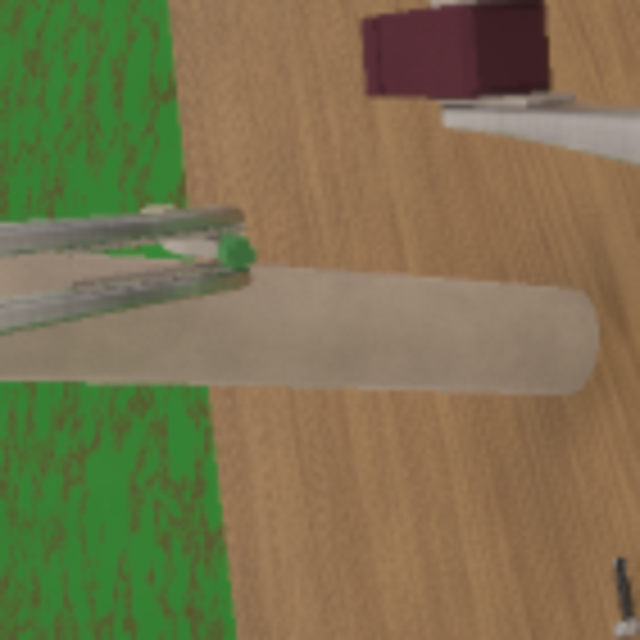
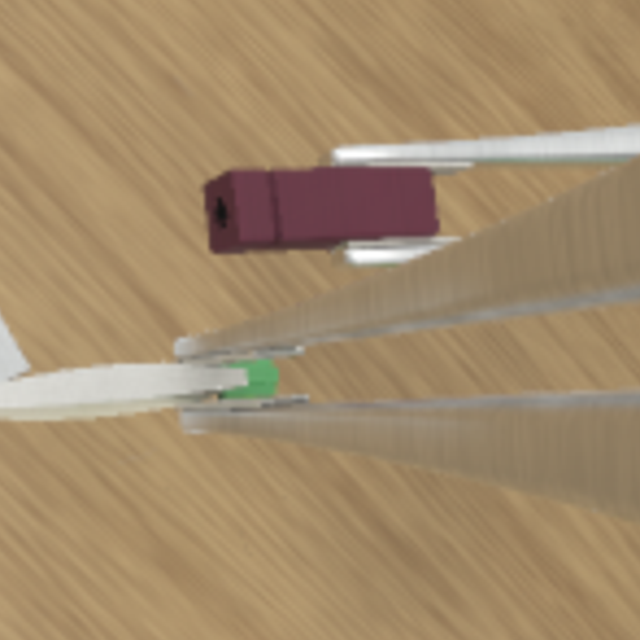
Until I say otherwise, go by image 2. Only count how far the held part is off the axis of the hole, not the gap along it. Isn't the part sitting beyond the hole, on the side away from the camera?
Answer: No
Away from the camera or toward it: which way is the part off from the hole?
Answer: toward
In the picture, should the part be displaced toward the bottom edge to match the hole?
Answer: No
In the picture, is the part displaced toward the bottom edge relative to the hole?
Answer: Yes
